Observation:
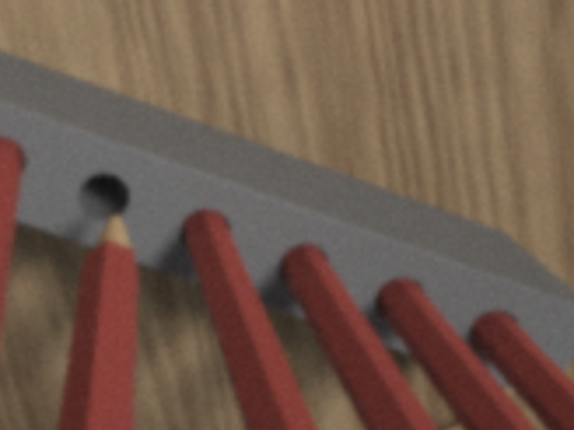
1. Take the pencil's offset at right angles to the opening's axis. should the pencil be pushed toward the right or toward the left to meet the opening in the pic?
toward the left
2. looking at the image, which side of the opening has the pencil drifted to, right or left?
right
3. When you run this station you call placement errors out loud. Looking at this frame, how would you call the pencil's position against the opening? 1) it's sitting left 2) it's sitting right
2
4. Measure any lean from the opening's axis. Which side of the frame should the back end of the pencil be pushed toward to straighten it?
Right
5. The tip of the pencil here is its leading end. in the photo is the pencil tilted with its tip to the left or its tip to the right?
right
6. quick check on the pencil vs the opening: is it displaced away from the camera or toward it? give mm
toward the camera, 1.6 mm
